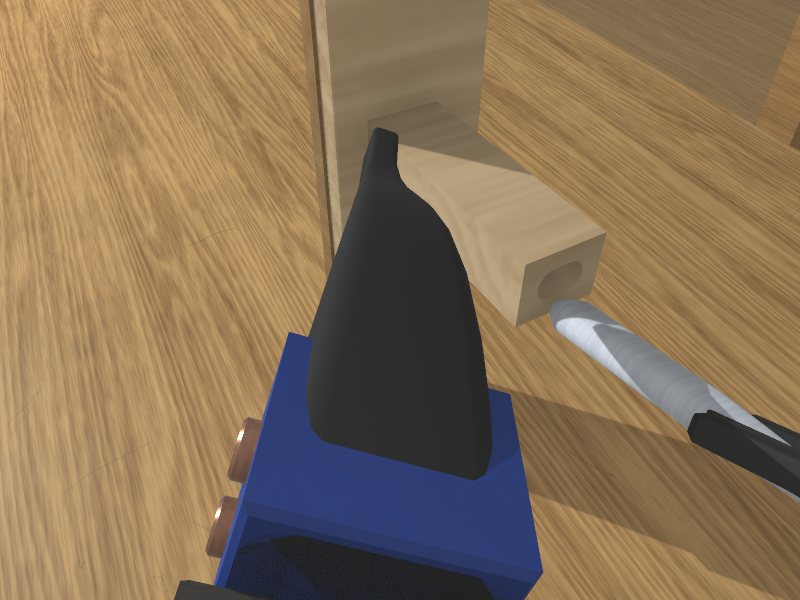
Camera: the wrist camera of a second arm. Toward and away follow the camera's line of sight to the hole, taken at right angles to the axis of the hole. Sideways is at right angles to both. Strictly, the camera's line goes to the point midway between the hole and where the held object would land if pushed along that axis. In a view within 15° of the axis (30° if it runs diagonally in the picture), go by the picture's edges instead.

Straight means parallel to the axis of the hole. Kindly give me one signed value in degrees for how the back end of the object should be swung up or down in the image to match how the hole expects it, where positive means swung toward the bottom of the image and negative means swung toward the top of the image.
+6.1°

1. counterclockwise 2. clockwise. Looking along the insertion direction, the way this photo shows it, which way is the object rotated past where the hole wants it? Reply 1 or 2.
2

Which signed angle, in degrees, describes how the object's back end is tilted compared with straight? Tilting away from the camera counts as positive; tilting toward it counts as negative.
-7.6°

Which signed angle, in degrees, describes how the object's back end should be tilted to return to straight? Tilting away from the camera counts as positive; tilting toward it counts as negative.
+7.6°

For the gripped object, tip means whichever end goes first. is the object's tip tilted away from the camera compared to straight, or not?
yes

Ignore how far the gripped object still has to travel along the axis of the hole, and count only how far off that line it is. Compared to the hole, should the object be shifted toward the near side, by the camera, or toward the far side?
Toward the near side, 4 mm.

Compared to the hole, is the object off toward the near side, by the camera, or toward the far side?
Toward the far side, 4 mm.

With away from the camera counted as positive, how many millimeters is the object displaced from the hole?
4 mm

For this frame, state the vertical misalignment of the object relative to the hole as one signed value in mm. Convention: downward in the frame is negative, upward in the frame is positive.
-5 mm

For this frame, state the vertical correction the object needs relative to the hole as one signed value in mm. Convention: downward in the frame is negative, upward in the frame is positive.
+5 mm

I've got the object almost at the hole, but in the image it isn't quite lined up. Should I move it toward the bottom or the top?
top

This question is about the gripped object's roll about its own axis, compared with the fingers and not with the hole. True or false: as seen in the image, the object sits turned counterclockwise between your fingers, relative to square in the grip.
True

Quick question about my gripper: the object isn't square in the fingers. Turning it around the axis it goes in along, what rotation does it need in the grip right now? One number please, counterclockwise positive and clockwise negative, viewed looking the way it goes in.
-16.0°
